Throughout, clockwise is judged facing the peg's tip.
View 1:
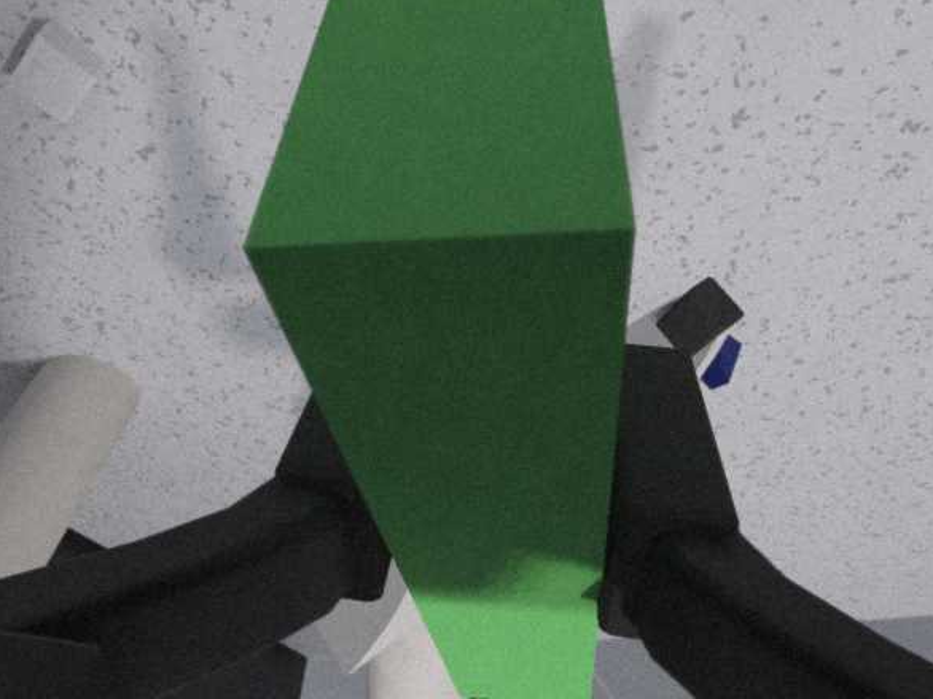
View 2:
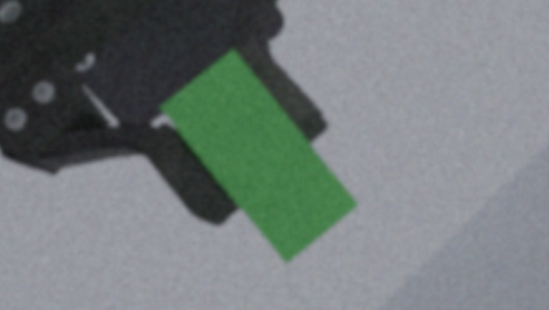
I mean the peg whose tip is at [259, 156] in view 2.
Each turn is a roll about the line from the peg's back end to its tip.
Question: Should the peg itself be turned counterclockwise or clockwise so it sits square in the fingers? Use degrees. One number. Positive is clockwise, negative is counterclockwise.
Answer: -3
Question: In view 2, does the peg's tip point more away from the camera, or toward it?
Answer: toward
